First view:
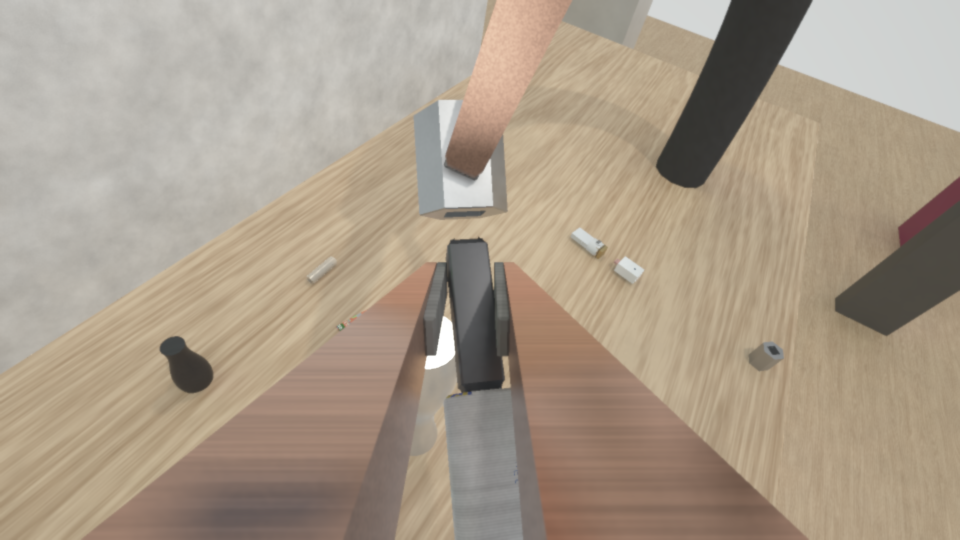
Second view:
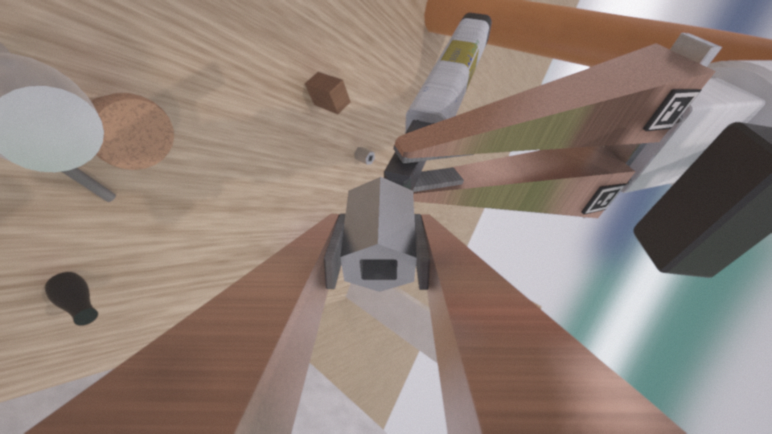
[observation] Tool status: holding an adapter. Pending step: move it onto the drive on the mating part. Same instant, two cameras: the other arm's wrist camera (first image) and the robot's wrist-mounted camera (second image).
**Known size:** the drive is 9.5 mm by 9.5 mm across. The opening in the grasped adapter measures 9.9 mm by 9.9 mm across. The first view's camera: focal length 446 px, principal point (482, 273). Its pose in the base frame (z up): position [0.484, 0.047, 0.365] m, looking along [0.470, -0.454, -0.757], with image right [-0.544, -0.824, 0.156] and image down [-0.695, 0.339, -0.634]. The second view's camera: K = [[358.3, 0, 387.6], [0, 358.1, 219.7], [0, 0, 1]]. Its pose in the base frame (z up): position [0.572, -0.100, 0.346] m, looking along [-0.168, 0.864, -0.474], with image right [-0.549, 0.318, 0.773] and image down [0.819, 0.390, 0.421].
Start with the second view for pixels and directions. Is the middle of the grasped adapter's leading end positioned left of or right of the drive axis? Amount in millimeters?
left, 1.8 mm
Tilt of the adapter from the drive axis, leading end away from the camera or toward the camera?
away
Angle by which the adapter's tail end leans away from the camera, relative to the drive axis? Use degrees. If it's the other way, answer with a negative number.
-6.9
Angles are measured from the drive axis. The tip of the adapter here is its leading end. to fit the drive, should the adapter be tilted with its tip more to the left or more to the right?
right
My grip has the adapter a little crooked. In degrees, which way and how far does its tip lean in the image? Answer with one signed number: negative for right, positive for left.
18.1°
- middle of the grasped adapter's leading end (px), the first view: (464, 214)
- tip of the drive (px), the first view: (465, 243)
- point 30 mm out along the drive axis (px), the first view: (453, 139)
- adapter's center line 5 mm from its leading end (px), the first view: (463, 194)
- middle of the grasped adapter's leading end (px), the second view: (380, 203)
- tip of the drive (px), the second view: (395, 188)
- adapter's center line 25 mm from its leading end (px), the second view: (378, 269)
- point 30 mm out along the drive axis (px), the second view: (359, 258)
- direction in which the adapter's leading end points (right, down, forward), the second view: [0.01, -0.74, 0.67]
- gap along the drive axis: 8.8 mm
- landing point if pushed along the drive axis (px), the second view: (390, 185)
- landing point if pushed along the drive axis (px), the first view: (467, 246)
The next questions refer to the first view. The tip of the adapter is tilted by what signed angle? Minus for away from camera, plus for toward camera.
-19.1°
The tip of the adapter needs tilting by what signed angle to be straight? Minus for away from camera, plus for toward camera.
+19.1°
